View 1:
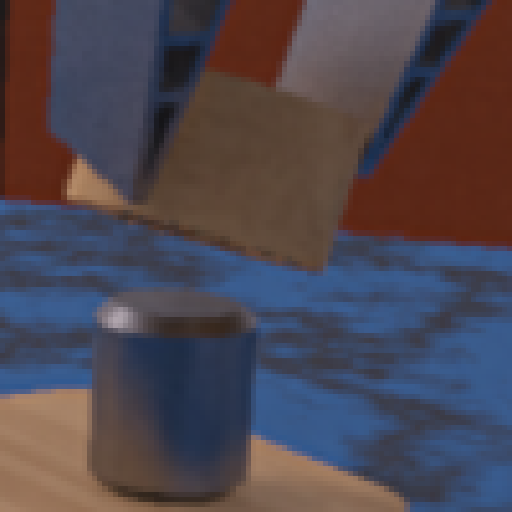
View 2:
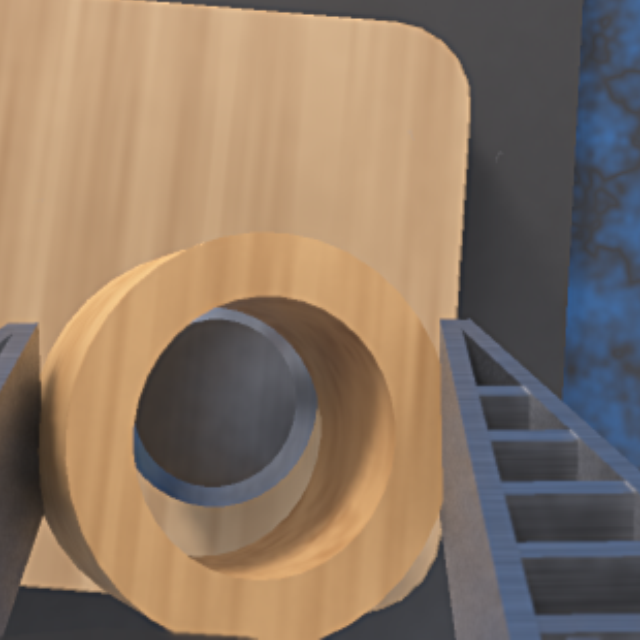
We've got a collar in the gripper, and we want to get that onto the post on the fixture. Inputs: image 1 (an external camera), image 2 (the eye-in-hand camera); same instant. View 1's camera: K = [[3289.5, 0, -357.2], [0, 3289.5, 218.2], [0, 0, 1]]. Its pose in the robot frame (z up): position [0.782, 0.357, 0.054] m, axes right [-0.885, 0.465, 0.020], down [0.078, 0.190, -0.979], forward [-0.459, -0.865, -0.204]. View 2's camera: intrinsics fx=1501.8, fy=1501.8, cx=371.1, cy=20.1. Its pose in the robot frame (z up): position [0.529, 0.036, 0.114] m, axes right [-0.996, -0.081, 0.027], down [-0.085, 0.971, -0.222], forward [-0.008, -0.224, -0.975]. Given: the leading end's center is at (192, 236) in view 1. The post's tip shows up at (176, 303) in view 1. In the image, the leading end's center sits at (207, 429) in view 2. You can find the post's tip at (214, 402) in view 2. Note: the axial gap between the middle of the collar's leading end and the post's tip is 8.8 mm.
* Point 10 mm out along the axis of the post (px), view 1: (181, 223)
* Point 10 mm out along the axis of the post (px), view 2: (206, 404)
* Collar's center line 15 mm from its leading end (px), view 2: (255, 433)
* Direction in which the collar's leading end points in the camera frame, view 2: [-0.36, 0.22, 0.91]
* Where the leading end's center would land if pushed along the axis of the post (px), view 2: (214, 425)
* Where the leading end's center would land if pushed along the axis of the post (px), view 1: (189, 306)

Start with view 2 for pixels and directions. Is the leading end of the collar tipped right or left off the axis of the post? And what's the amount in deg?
Left, 20 degrees

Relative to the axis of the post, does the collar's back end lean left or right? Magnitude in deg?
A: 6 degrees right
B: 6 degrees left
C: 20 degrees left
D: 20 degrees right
D

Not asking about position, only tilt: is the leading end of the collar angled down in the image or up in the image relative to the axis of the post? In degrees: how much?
Down, 1 degree

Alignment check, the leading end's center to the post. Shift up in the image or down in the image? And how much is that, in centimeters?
Up, 0.22 cm

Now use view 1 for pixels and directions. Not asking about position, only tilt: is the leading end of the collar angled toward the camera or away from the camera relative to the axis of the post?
Toward
